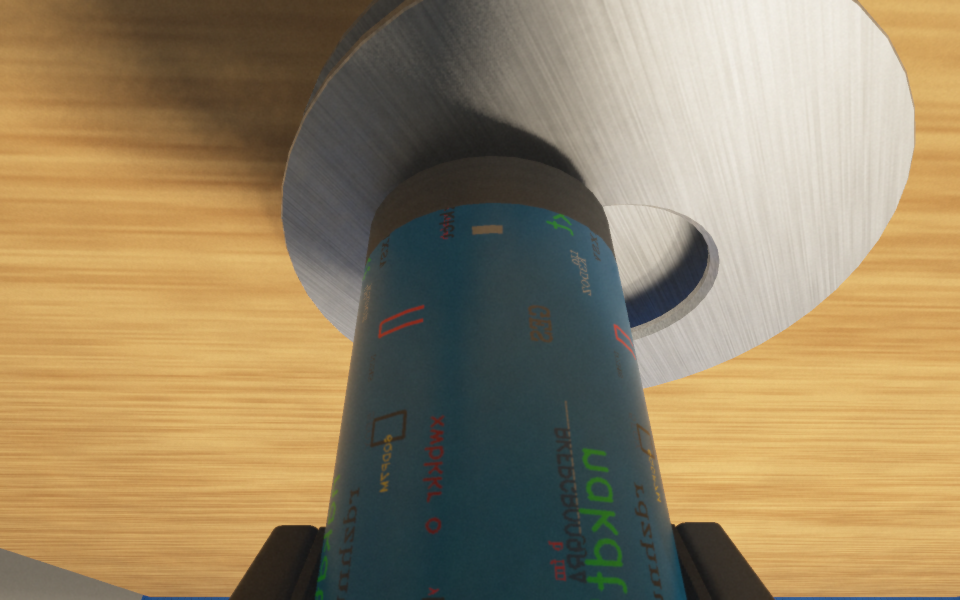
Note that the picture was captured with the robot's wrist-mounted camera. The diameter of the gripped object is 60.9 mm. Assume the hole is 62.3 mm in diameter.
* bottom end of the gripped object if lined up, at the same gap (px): x=605, y=299
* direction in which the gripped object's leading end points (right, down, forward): [-0.01, -0.83, 0.56]

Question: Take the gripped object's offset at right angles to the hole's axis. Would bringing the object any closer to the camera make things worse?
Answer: Yes
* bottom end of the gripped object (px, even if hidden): x=489, y=243
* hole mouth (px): x=603, y=287
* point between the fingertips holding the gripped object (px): x=496, y=549
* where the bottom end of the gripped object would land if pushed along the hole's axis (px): x=488, y=231

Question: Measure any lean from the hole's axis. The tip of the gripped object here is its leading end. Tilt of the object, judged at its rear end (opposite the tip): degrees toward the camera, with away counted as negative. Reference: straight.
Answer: -4°

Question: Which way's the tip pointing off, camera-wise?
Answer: Toward the camera.
